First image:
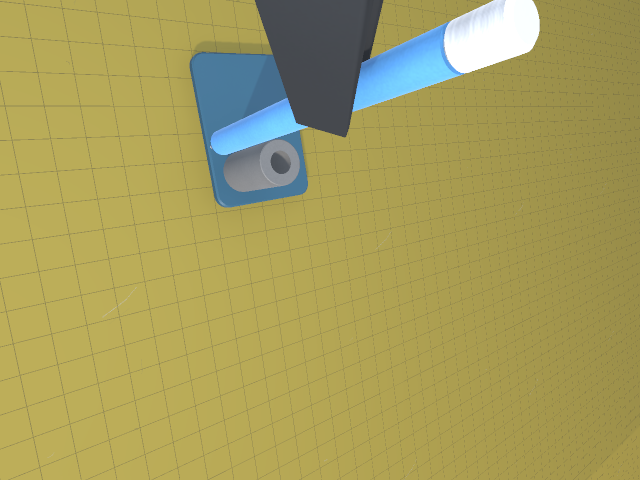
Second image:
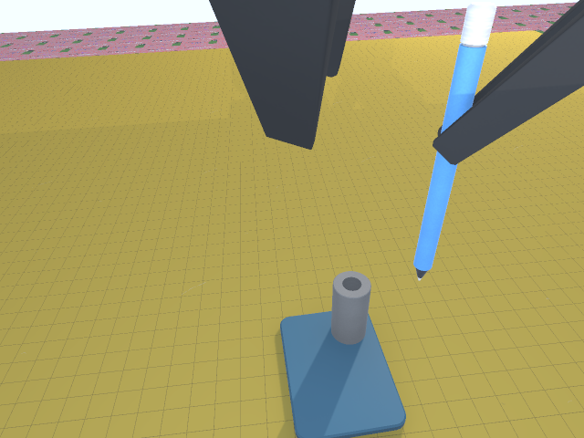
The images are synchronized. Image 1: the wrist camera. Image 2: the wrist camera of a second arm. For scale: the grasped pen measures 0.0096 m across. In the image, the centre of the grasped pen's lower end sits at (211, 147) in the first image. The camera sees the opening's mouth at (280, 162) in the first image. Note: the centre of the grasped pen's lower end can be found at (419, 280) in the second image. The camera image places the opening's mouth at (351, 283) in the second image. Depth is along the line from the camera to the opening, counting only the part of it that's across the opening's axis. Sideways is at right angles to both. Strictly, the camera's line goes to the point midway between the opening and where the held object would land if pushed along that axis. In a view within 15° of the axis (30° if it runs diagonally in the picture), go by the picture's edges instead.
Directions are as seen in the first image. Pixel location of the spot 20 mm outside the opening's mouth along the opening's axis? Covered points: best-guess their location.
(304, 156)
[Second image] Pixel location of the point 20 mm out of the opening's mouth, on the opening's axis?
(354, 257)
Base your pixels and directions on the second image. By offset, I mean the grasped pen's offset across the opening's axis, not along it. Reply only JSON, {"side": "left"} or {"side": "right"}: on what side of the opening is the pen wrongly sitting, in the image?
{"side": "right"}
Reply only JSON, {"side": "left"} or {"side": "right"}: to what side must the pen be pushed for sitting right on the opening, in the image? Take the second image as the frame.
{"side": "left"}
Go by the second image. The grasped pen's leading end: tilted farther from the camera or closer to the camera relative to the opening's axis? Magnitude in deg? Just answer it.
Closer, 0.3°
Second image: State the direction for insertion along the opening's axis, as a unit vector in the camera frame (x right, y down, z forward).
[0.03, 0.80, 0.60]
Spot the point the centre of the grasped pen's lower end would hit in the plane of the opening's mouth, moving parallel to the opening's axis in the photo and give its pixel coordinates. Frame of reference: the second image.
(417, 287)
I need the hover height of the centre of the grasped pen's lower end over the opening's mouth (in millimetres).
6.0 mm
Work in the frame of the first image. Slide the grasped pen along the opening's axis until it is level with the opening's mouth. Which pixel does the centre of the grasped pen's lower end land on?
(206, 149)
